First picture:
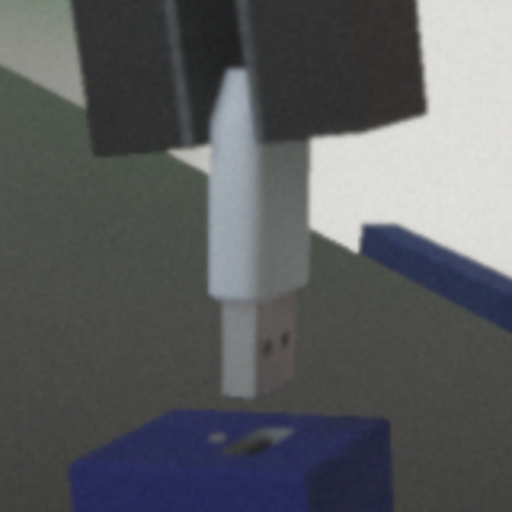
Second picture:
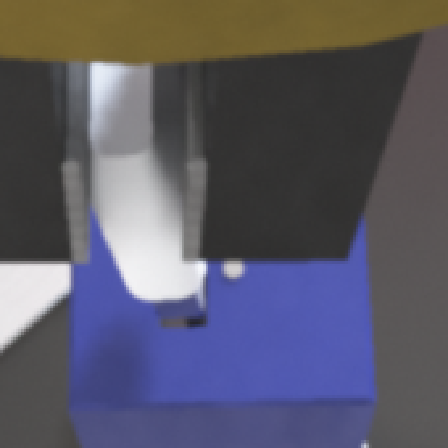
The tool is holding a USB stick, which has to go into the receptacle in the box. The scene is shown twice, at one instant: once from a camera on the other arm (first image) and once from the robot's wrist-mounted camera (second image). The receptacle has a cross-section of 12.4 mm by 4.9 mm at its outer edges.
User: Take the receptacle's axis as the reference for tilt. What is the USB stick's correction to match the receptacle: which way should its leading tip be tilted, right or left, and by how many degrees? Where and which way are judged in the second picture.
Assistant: Left, 5 degrees
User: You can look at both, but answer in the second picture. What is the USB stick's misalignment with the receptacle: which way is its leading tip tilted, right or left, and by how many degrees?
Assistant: Right, 5 degrees
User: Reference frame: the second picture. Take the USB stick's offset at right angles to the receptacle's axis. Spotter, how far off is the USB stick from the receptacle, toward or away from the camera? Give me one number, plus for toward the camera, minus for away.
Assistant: +1.4 mm
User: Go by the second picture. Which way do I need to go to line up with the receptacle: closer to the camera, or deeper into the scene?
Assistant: Deeper into the scene.
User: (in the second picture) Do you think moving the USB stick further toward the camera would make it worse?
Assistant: Yes
